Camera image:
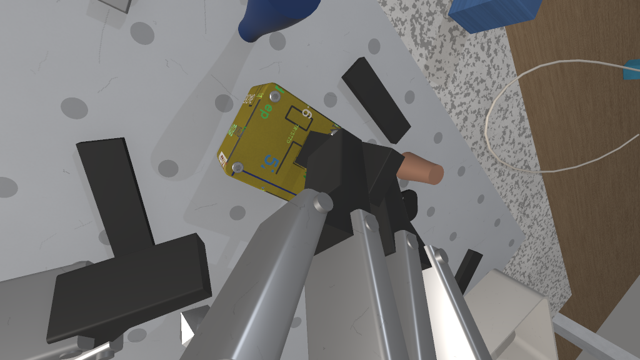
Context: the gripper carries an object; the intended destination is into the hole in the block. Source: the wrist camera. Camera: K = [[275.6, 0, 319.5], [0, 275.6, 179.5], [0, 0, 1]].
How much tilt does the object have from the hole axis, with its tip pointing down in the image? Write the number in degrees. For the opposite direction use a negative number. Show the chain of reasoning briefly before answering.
Tip at (307, 149)
50 mm back along its center line: (364, 170)
If it were straight, that would be at (364, 172)
The difference has a component of 2.0 px up in the image
At about 3.0 px/mm, that's 2.0 / 3.0 = 0.7 mm
Its tail end leans asin(0.7 / 50) = 1° that way, so its tip points down in the image
So: 1
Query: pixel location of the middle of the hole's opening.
(307, 150)
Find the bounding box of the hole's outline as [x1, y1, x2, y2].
[293, 130, 321, 169]
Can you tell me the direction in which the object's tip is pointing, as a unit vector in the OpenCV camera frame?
[-0.42, -0.24, 0.87]
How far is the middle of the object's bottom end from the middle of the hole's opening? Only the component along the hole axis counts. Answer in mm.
1.6 mm
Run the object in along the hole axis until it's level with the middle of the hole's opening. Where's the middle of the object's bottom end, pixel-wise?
(306, 148)
